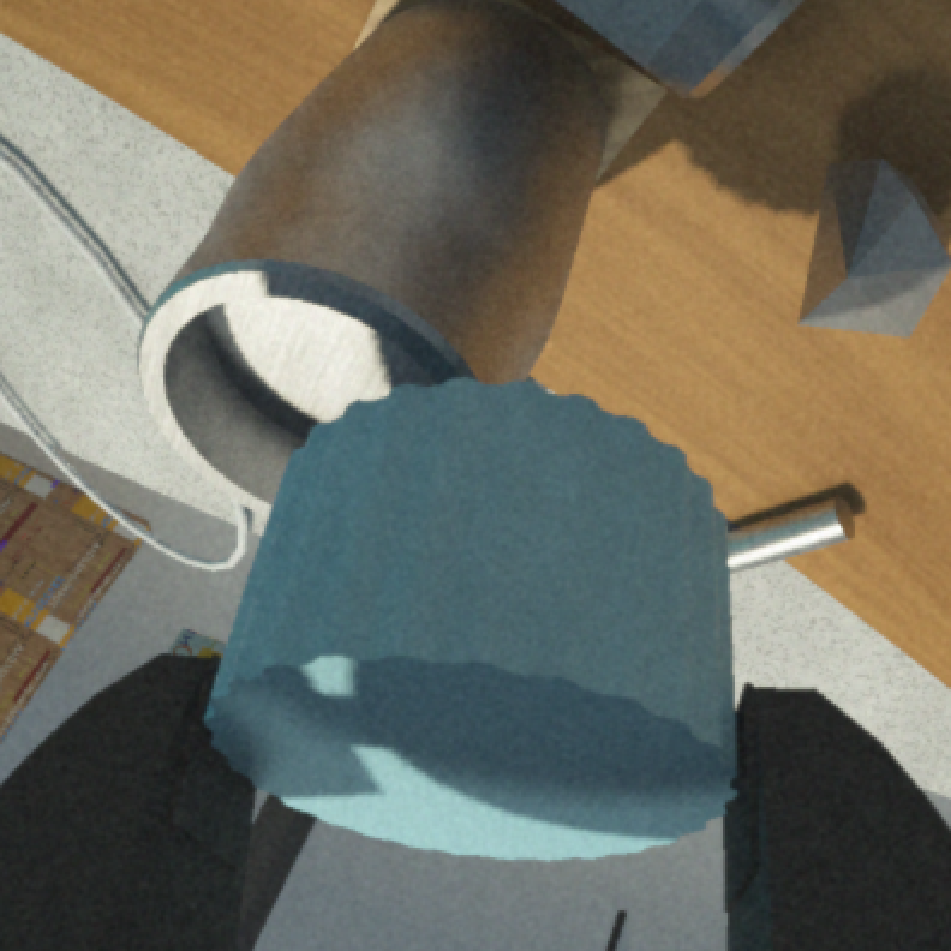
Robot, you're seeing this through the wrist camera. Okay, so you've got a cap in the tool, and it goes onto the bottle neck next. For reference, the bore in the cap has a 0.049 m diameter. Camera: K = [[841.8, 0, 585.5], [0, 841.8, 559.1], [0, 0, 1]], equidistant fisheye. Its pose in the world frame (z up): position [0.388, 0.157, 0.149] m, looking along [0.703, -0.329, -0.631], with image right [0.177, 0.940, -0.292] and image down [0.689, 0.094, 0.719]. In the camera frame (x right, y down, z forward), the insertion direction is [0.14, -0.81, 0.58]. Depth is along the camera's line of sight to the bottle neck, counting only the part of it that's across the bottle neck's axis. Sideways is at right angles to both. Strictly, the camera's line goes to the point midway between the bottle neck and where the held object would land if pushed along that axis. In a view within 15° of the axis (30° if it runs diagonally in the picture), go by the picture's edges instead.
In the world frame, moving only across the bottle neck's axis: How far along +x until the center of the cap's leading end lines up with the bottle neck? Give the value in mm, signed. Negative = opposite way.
-15.2

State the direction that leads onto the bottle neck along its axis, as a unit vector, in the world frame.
[-0.13, -0.13, -0.98]

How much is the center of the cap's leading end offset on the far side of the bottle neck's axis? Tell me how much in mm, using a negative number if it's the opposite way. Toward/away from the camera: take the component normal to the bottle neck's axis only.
0.4

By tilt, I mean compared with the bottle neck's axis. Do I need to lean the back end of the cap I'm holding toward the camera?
No.

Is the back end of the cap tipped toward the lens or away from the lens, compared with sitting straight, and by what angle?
Toward the lens, 2°

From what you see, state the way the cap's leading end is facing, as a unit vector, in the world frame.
[-0.13, -0.21, -0.97]
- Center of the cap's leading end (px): (499, 547)
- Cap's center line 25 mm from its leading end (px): (472, 742)
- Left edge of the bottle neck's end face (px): (139, 367)
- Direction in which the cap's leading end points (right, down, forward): [0.06, -0.81, 0.59]
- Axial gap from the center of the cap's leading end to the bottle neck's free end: 7.0 mm
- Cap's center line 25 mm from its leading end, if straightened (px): (453, 741)
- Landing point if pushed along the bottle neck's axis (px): (511, 502)
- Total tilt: 5 deg
